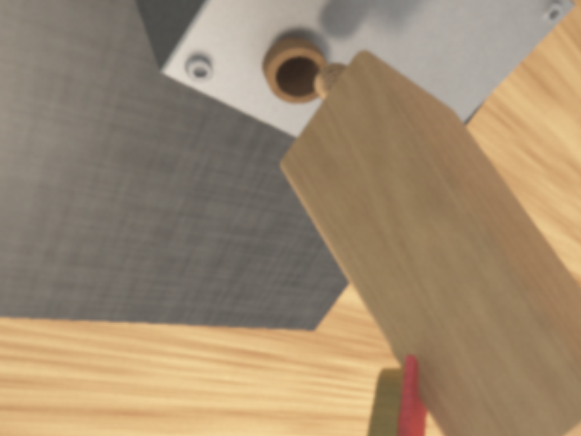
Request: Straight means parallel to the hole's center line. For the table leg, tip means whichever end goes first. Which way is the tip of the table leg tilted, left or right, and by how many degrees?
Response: Left, 6 degrees
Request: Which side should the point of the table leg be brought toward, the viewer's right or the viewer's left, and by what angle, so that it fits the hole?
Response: The viewer's right, 6°
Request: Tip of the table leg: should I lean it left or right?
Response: Right.
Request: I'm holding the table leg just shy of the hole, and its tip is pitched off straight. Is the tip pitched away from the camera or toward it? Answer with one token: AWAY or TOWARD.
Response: AWAY
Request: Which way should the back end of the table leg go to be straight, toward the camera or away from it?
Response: Away from the camera, by 2°.
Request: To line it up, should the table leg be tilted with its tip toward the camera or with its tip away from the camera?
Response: Tilt it 2° with its tip toward the camera.
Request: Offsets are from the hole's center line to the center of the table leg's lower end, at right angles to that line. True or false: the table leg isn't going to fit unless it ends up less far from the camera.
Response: False
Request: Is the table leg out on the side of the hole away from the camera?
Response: No
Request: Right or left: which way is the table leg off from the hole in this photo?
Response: It's off to the right.
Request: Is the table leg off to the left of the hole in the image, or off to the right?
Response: It's off to the right.
